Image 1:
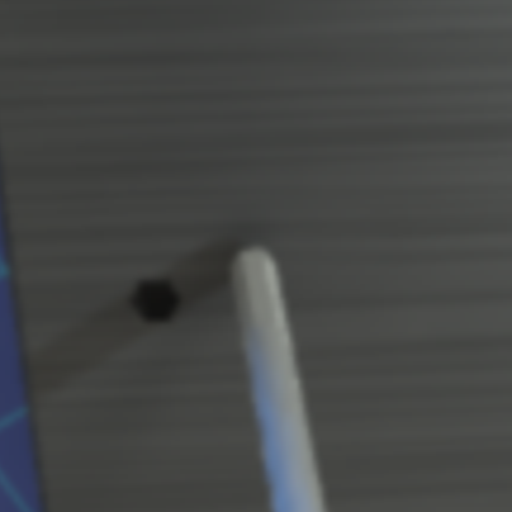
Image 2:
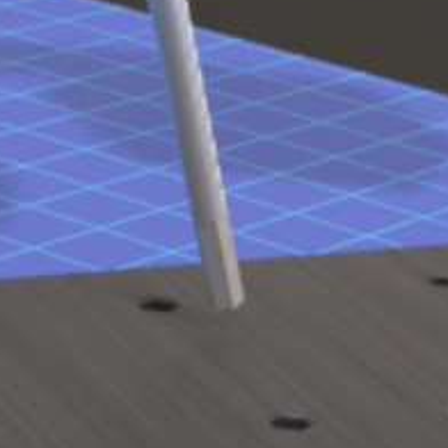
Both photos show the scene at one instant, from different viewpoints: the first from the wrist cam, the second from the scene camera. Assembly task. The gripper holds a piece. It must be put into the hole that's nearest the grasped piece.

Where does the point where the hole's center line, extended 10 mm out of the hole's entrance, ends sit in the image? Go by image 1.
(155, 351)
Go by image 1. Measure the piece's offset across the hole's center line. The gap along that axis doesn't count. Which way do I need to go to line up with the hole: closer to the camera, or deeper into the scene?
Deeper into the scene.
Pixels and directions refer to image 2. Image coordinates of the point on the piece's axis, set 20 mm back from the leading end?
(191, 121)
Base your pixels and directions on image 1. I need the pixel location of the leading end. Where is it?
(252, 264)
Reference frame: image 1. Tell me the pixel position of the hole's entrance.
(155, 304)
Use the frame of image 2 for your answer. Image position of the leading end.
(227, 303)
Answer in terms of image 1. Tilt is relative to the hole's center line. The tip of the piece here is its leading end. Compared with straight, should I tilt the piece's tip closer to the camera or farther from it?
Farther from the camera.
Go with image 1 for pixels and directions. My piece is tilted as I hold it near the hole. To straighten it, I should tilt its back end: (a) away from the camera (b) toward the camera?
b
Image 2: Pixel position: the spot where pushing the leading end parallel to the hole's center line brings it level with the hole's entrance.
(225, 328)
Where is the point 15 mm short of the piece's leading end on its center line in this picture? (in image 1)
(274, 384)
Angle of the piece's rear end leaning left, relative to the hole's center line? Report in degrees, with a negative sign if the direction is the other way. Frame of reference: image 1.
-3
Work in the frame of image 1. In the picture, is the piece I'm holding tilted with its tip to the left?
Yes
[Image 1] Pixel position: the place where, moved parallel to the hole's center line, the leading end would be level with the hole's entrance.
(250, 253)
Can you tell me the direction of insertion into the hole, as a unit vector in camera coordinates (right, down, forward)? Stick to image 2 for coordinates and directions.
[-0.08, 0.92, 0.37]
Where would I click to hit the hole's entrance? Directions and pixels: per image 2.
(158, 304)
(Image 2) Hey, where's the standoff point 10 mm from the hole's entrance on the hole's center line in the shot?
(163, 209)
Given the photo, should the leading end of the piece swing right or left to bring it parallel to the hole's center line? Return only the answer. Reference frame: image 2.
left
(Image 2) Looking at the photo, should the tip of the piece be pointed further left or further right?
It should be pointed further left.
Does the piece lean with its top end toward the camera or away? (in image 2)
toward
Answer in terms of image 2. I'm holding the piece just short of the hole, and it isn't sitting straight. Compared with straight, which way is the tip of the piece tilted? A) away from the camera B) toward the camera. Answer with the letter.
A
